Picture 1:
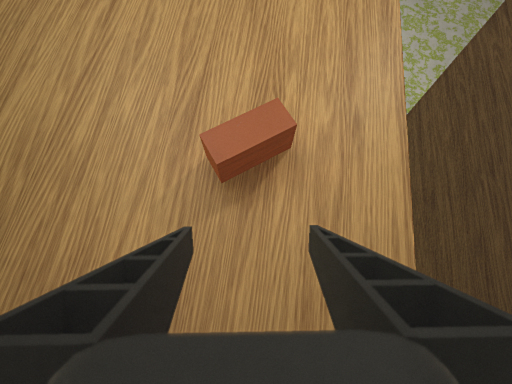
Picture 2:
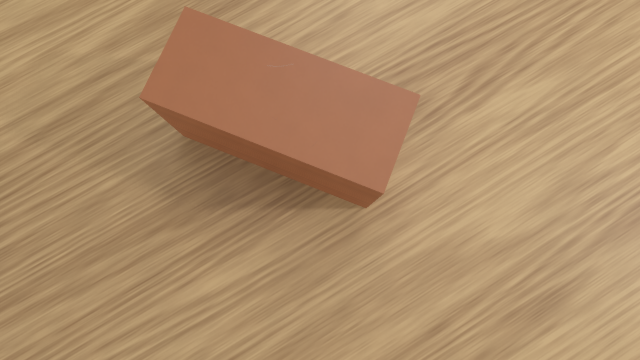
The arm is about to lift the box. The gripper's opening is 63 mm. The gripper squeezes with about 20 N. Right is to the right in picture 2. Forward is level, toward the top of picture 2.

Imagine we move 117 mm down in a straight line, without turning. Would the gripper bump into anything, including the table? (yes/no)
no
